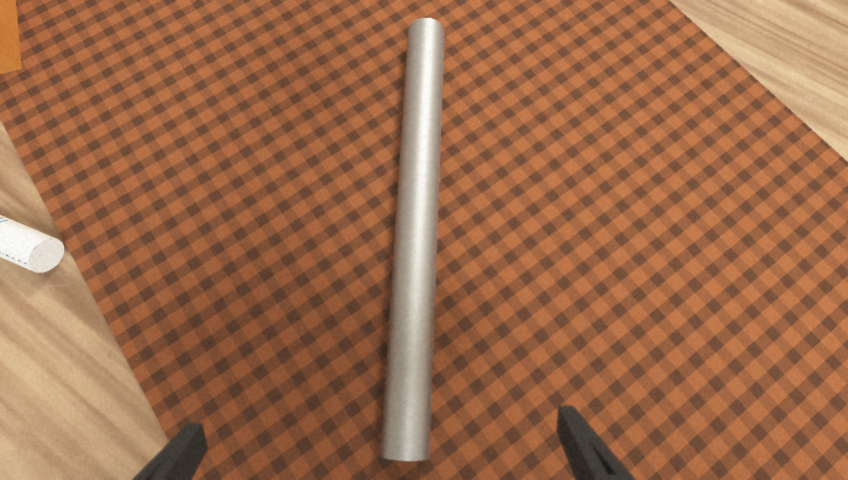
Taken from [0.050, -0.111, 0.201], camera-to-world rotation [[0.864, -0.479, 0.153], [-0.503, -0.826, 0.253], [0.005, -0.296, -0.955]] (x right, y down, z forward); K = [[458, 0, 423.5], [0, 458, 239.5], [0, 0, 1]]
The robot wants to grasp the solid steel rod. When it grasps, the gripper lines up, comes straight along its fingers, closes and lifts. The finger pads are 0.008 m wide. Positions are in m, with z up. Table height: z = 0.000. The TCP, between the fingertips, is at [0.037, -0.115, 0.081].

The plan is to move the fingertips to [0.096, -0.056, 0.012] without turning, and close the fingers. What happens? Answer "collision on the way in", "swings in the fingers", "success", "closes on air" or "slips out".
success

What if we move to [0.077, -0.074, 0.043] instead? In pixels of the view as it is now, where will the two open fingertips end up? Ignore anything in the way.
[313, 255] and [553, 245]
